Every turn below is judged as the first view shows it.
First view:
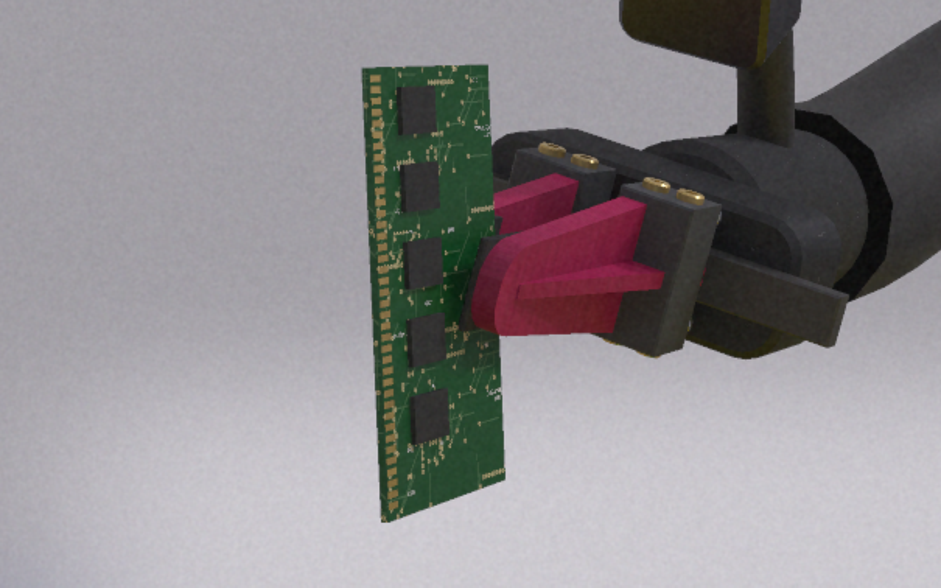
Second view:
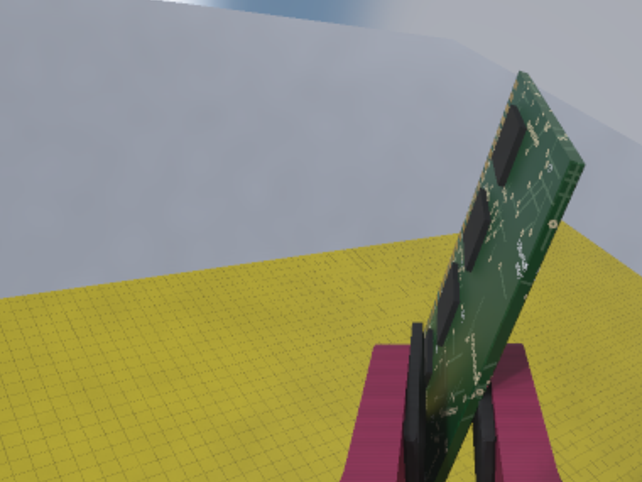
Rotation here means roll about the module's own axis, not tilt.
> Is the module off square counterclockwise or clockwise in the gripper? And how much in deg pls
18.8 degrees counterclockwise
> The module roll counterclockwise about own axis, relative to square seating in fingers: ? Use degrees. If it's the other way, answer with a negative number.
+18.8
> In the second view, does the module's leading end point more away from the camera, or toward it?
Away
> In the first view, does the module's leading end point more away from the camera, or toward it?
Toward
